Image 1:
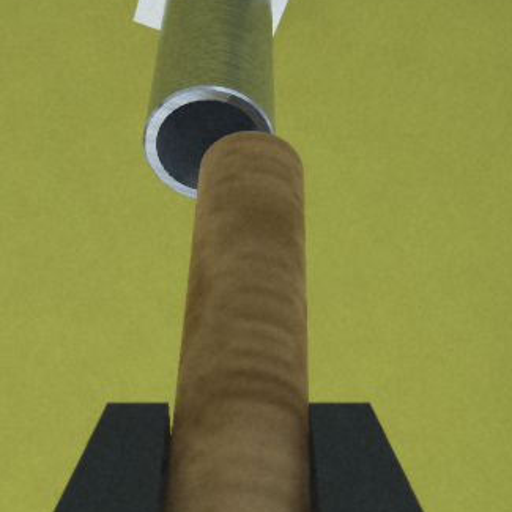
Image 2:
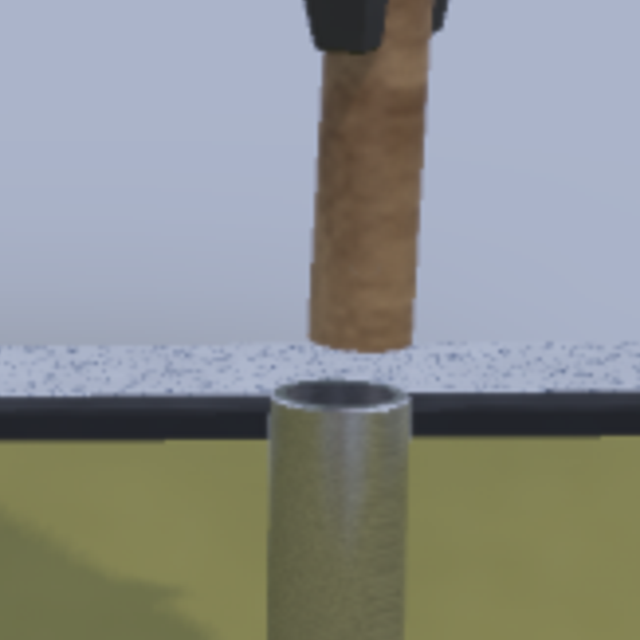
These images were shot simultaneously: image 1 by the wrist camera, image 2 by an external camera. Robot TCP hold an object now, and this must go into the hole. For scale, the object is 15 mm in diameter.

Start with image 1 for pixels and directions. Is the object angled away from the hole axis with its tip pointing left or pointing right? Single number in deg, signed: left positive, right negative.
-1

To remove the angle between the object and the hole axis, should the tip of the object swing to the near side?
No

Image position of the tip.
(251,174)

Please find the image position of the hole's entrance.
(209,147)

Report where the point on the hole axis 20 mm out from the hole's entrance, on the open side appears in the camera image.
(203,232)

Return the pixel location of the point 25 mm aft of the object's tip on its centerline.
(246,300)

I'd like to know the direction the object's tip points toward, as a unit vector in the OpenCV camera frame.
[0.04, -0.75, 0.66]

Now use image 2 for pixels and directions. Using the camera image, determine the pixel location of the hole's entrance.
(340,394)

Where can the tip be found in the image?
(359,339)

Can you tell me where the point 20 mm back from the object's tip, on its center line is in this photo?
(367,202)

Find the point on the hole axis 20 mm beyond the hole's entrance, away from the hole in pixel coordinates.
(342,255)

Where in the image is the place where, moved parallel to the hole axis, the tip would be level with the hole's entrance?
(358,385)

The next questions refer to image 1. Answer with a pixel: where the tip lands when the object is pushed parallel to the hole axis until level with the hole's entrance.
(251,148)
